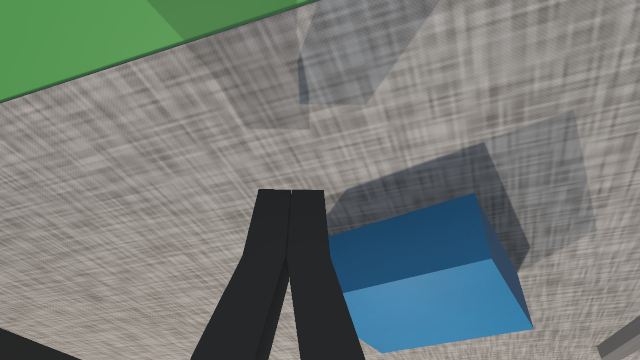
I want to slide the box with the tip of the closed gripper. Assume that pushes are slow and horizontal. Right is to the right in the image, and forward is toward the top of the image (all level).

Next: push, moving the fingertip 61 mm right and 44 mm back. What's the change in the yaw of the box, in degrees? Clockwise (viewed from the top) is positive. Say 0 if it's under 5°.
25

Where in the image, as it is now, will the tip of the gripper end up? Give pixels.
(449, 270)
